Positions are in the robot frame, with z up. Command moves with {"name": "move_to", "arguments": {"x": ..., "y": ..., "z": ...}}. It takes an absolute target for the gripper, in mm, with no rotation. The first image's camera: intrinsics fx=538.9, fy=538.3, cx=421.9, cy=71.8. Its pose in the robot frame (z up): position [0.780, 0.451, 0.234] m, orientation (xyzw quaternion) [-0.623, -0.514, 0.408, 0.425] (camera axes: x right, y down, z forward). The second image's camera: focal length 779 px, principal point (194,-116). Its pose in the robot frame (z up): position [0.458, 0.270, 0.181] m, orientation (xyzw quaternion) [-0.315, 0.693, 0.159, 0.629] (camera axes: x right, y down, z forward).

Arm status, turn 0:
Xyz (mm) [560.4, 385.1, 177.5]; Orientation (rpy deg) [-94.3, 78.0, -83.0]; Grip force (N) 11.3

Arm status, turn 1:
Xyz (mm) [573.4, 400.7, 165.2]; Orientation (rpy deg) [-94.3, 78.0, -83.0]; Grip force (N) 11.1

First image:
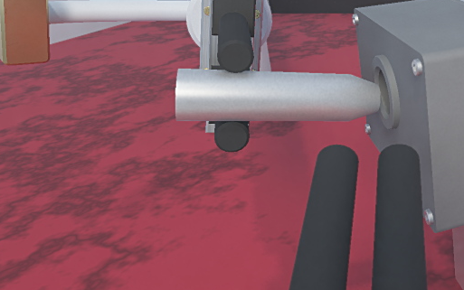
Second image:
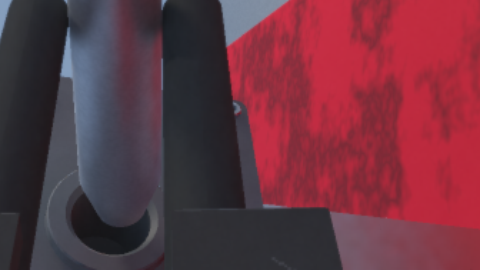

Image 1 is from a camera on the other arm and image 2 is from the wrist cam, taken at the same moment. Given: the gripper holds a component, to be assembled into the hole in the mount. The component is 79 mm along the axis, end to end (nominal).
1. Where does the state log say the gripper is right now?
[573.4, 400.7, 165.2]
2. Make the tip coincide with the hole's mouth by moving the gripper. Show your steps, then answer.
Now at [573.4, 400.7, 165.2]
Move by [-1.1, 2.6, 1.8]
x: 573.4 - 1.1 = 572.3
y: 400.7 + 2.6 = 403.3
z: 165.2 + 1.8 = 167.0
Answer: {"name": "move_to", "arguments": {"x": 572.3, "y": 403.3, "z": 167.0}}
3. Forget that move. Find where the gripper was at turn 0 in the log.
[560.4, 385.1, 177.5]
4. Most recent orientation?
[-94.3, 78.0, -83.0]
